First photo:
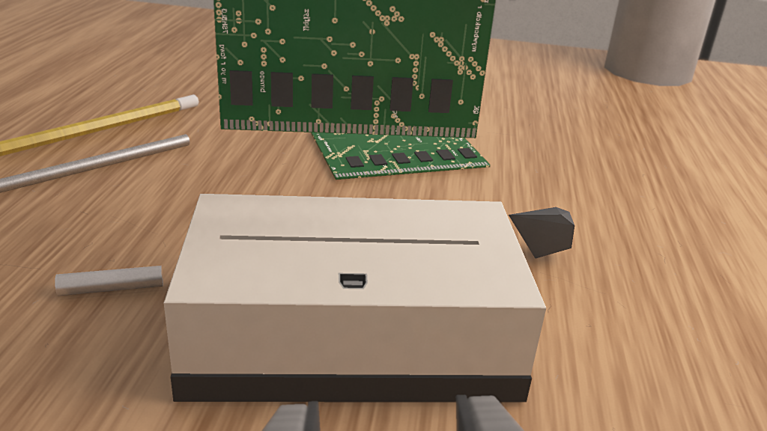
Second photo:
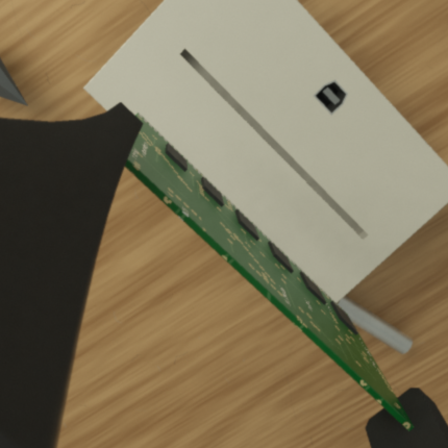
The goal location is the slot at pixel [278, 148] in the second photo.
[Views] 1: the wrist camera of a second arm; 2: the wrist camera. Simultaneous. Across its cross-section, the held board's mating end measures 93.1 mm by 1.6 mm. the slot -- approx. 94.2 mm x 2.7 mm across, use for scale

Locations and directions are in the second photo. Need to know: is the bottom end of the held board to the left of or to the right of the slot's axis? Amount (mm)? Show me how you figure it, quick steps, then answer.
Leading end at (246, 219), slot at (278, 148)
Gap along the axis ≈ 32.6 mm
Pushed straight in, it lands at (236, 193)
Its miss has a component of 40.3 px to the left
Scale that way ≈ 2.81 px/mm
Offset = 40.3 / 2.81 = 14.3 mm
Answer: 14.3 mm left
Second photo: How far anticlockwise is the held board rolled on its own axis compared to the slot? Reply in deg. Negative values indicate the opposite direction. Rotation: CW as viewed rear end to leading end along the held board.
0
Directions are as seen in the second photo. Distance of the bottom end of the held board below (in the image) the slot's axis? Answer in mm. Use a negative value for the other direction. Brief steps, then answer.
Leading end at (246, 219), slot at (278, 148)
Gap along the axis ≈ 32.6 mm
Pushed straight in, it lands at (236, 193)
Its miss has a component of 44.9 px toward the bottom of the picture
Scale that way ≈ 2.77 px/mm
Offset = 44.9 / 2.77 = 16.2 mm
Answer: 16.2
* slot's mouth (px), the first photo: (351, 240)
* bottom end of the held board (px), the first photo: (350, 133)
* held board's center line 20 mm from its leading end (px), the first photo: (352, 80)
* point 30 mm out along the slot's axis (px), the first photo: (355, 165)
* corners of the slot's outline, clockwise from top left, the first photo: (223, 235), (474, 240), (475, 244), (222, 239)
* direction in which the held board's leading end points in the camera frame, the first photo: [-0.07, 0.86, 0.51]
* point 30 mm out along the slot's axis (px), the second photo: (292, 166)
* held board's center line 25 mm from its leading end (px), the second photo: (255, 245)
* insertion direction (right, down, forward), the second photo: [-0.04, -0.30, 0.95]
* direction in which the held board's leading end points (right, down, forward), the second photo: [-0.04, -0.30, 0.95]
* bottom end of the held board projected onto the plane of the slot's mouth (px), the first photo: (346, 210)
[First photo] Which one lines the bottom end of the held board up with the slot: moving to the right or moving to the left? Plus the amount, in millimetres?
2.2 mm right
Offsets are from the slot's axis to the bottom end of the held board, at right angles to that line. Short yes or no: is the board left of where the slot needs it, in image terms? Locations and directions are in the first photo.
Yes
